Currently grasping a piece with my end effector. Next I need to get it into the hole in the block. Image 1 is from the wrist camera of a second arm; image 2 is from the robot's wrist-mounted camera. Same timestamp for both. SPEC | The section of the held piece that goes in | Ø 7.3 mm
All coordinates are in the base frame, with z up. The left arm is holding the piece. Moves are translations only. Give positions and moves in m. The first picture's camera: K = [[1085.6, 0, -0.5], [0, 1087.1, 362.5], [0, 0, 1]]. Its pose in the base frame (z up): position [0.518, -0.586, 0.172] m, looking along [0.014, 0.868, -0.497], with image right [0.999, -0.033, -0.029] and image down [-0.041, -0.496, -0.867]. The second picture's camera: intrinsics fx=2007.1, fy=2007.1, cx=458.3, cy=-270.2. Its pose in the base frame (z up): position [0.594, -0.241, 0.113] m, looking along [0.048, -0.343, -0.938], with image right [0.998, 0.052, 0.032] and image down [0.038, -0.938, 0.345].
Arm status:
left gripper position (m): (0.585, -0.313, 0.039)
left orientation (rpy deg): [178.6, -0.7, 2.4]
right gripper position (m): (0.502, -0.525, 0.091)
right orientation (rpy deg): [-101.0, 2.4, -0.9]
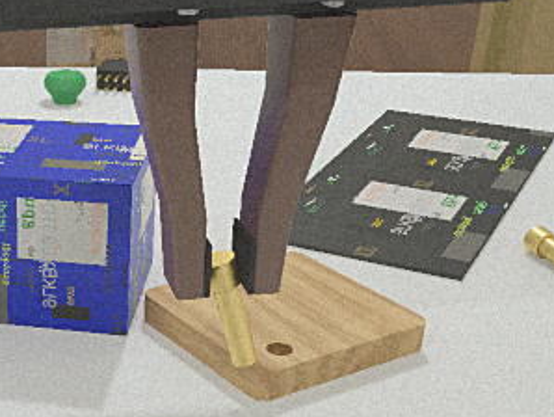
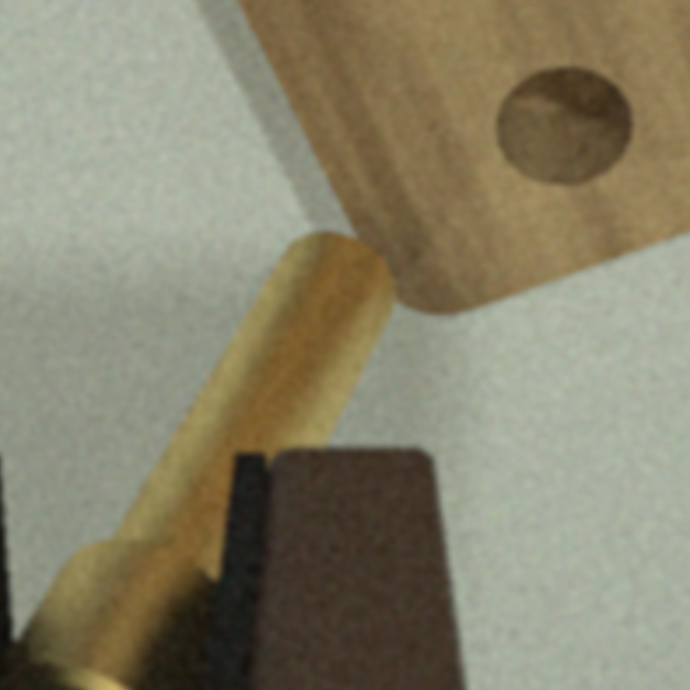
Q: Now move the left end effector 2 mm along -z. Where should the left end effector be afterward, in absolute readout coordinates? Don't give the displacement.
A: (0.585, -0.313, 0.037)
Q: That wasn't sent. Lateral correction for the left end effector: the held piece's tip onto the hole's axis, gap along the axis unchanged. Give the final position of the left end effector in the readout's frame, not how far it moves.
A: (0.598, -0.303, 0.039)
